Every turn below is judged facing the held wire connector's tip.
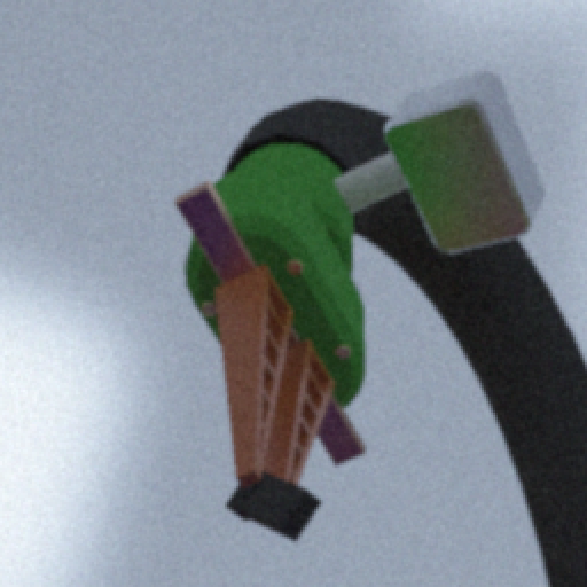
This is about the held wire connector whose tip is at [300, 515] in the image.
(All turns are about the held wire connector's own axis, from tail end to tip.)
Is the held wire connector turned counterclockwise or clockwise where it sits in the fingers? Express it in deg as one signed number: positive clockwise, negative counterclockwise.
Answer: -18
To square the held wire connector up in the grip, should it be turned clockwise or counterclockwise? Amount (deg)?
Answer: Clockwise, 18°
